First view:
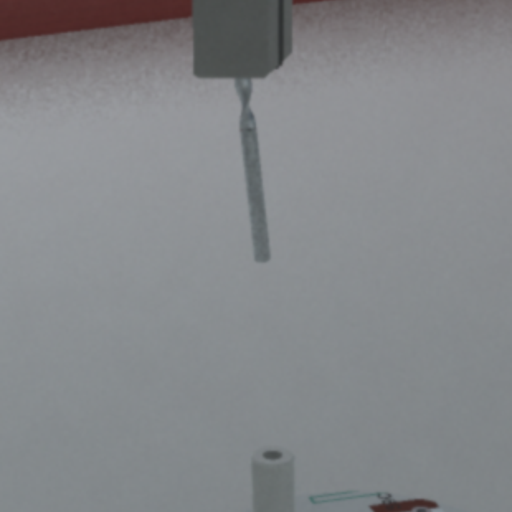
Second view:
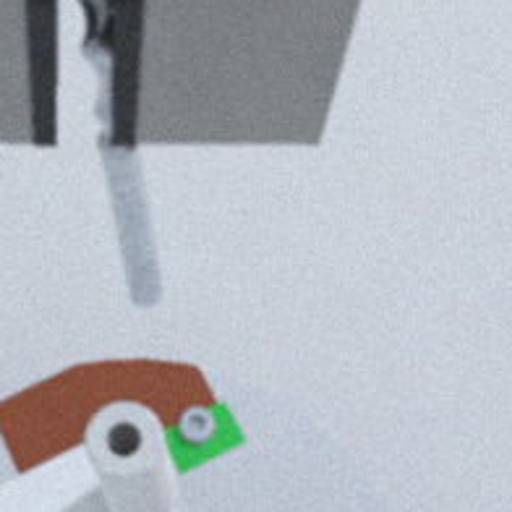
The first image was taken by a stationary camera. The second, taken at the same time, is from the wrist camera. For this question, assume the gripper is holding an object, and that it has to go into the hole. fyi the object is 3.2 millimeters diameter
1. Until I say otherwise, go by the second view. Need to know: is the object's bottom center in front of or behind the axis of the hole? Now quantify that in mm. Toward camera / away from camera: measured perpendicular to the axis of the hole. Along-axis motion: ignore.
behind, 0.4 mm
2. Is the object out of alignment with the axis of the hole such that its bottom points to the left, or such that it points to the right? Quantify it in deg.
left, 1°
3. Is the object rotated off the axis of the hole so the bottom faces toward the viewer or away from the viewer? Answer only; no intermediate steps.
toward
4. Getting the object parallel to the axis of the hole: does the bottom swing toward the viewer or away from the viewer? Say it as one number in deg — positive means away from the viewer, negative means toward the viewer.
5
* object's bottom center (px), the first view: (262, 260)
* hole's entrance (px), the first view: (272, 455)
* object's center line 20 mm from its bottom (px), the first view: (251, 163)
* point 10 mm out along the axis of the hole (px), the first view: (271, 410)
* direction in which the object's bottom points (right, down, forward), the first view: [0.17, 0.94, 0.31]
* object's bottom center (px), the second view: (146, 293)
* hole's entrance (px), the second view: (123, 439)
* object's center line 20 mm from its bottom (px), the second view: (126, 184)
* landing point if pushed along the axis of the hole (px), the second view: (176, 421)
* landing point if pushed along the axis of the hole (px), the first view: (267, 441)
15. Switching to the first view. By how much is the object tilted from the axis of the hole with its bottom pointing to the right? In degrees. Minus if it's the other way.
5
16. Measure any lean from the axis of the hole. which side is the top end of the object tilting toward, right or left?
left
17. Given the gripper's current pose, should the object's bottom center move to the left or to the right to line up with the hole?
right
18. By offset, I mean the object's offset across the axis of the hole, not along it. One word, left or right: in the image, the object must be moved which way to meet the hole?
right
